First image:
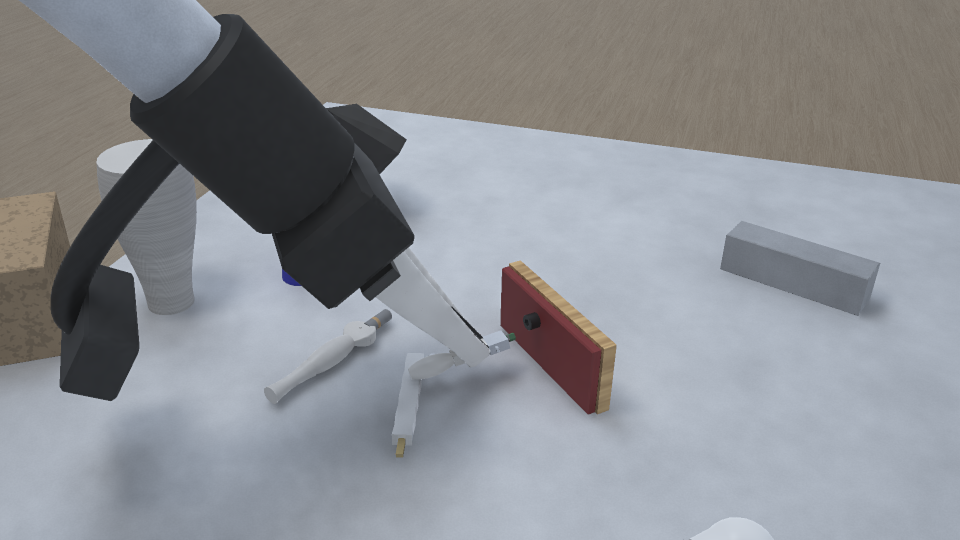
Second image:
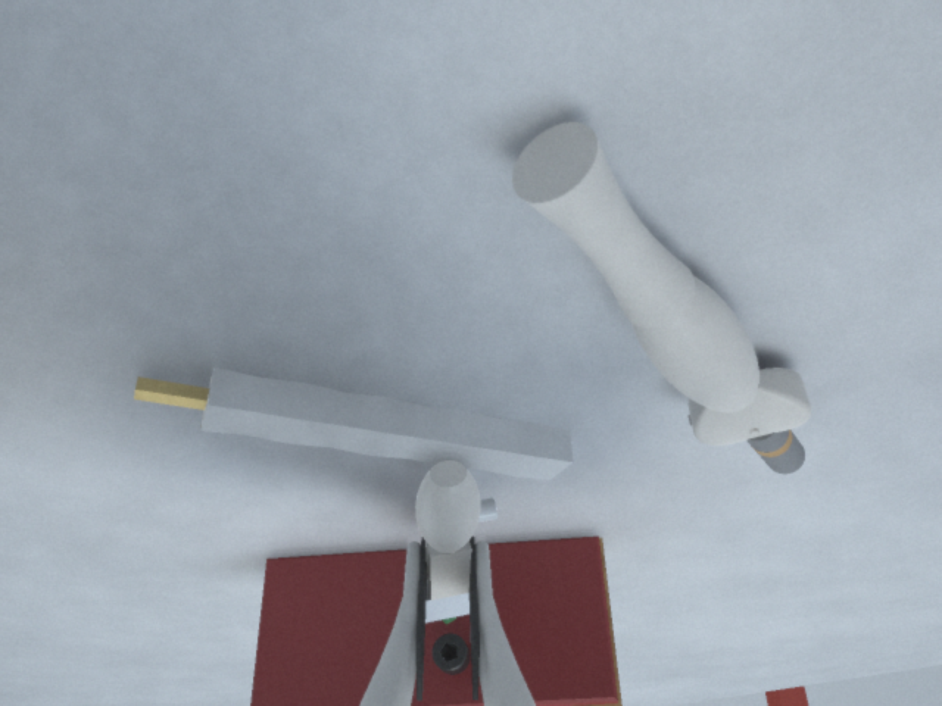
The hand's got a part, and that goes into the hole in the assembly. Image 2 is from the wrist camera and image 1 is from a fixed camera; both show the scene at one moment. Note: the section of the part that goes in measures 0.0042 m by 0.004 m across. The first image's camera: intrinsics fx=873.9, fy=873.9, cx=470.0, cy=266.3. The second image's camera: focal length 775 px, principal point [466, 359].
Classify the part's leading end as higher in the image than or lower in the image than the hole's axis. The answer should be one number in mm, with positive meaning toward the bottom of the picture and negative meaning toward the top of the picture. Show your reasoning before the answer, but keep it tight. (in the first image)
Tip at [514, 335], hole at [526, 322]
Gap along the axis ≈ 7.1 mm
Pushed straight in, it lands at [525, 332]
Its miss has a component of 8.8 px toward the bottom of the picture
Scale that way ≈ 1.83 px/mm
Offset = 8.8 / 1.83 = 4.8 mm
Answer: 4.8

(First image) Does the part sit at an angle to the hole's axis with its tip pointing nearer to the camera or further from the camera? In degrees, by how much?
14 degrees nearer

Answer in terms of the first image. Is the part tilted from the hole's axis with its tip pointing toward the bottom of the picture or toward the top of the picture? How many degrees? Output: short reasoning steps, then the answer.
Tip at [514, 335]
50 mm back along its center line: [428, 367]
If it were straight, that would be at [432, 361]
The difference has a component of 4.0 px toward the bottom of the picture
At about 1.89 px/mm, that's 4.0 / 1.89 = 2.1 mm
Its back end leans asin(2.1 / 50) = 2° that way, so its tip points toward the top of the picture
Answer: 2 degrees up

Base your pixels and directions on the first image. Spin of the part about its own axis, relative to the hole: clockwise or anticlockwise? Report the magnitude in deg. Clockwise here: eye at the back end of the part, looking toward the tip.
12 degrees anticlockwise

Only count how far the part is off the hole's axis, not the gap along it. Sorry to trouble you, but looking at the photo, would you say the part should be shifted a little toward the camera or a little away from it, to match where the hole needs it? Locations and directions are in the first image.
toward

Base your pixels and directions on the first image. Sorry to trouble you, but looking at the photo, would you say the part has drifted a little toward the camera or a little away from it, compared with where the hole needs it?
away
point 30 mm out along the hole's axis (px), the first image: [478, 337]
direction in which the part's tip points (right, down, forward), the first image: [0.93, -0.32, 0.18]
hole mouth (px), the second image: [449, 651]
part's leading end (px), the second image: [447, 615]
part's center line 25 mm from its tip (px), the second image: [447, 566]
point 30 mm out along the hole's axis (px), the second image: [426, 624]
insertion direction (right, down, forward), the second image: [0.14, 0.51, 0.85]
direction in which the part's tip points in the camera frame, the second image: [-0.02, 0.67, 0.74]
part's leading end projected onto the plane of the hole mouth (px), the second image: [452, 622]

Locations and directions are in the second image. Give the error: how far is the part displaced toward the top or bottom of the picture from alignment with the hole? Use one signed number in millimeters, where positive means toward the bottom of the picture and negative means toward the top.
-6.9 mm

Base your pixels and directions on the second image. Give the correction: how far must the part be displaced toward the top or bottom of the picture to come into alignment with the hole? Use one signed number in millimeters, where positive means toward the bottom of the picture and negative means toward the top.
+6.9 mm
